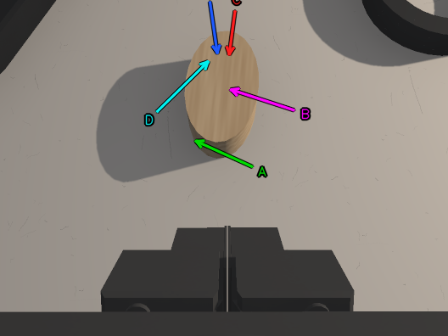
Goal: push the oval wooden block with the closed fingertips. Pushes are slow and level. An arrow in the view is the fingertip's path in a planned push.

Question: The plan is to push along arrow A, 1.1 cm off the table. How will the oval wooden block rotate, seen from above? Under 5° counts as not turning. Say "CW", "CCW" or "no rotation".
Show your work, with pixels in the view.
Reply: The push goes from [251, 166] to [196, 141].
In the view, it goes mostly left.
The center of mass is at [222, 94].
The push's line passes below the center of mass.
Pushing left, below the center of mass, turns it clockwise.
Answer: CW
